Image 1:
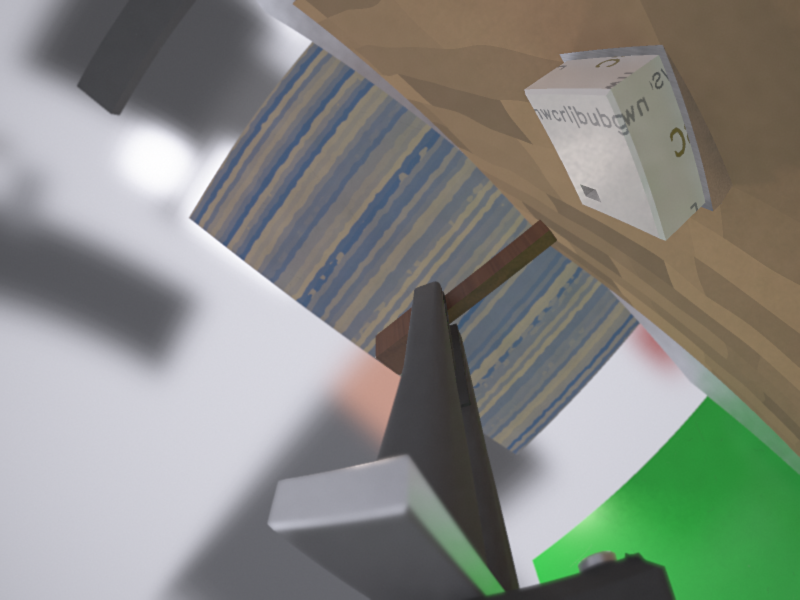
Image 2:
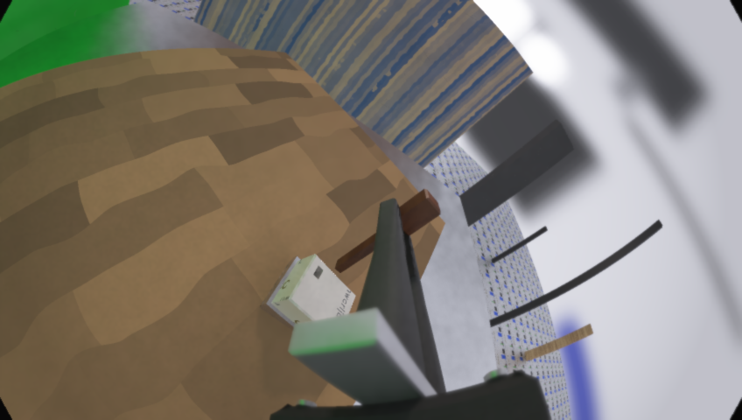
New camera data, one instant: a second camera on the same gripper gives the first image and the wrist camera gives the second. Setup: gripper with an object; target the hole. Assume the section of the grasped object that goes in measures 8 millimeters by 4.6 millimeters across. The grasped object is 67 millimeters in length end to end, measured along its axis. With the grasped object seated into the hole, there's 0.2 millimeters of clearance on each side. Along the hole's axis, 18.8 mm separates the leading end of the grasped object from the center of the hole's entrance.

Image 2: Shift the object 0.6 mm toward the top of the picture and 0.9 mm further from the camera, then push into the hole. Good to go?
Not yet. Tilt the object's back end 12° toward the bottom of the picture and 5° nearer to the camera, pivoting on its tip. Then make that move, and guide it straight in.
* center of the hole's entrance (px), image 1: (590, 193)
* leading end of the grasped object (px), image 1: (548, 229)
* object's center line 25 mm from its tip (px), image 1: (484, 280)
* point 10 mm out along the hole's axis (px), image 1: (568, 211)
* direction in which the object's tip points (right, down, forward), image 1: [0.73, -0.60, -0.33]
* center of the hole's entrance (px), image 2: (318, 272)
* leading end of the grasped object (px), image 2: (338, 266)
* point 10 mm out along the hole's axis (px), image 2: (329, 268)
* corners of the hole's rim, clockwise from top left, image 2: (318, 265), (323, 270), (318, 279), (313, 274)
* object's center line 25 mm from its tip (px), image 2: (369, 245)
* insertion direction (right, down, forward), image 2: [-0.78, 0.37, 0.51]
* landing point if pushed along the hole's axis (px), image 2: (317, 273)
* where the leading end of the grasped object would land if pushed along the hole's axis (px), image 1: (592, 193)
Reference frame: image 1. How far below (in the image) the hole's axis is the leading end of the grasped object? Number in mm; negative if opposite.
0.6
